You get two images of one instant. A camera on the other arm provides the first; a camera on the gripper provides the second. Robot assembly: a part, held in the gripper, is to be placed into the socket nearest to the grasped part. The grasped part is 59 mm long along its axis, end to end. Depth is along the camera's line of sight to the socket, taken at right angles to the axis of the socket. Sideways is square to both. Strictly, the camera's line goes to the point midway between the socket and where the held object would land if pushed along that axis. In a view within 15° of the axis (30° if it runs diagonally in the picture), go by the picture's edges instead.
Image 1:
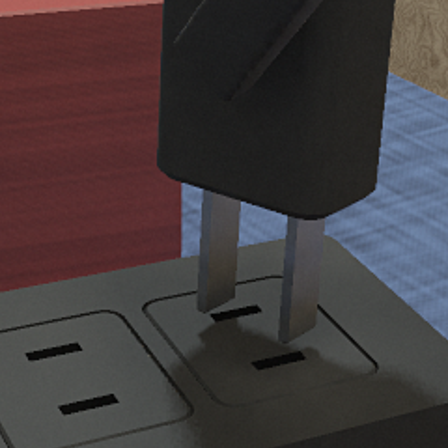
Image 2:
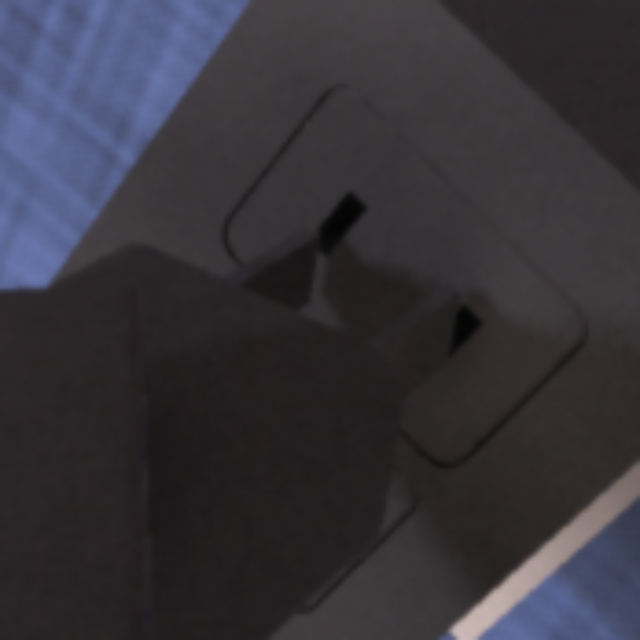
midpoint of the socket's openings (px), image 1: (257, 336)
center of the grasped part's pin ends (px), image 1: (255, 320)
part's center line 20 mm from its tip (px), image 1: (266, 172)
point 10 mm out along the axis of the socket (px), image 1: (259, 267)
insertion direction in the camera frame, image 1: [-0.04, 0.88, 0.47]
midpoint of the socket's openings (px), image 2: (394, 280)
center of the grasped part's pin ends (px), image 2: (377, 292)
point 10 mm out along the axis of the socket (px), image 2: (330, 337)
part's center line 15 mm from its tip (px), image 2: (274, 366)
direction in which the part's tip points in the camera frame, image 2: [0.54, -0.16, 0.83]
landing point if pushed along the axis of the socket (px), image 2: (390, 279)
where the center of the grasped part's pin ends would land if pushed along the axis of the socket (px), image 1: (255, 335)
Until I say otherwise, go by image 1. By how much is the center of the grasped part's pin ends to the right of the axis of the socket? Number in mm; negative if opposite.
-0.3
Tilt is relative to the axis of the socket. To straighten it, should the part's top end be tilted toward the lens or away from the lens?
Toward the lens, 4.9 degrees.
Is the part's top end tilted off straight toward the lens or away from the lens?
Away from the lens, 4.9 degrees.
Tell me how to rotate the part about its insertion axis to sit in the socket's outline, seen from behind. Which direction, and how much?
Clockwise, 28.8 degrees
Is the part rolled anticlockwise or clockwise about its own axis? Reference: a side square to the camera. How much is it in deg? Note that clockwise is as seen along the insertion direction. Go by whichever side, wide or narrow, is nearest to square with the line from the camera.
33.6 degrees clockwise
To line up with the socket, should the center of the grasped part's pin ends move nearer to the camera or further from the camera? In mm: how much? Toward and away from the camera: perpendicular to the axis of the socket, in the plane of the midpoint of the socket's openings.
0.1 mm nearer
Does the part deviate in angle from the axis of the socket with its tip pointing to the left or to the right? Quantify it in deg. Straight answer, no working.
1.7 degrees left
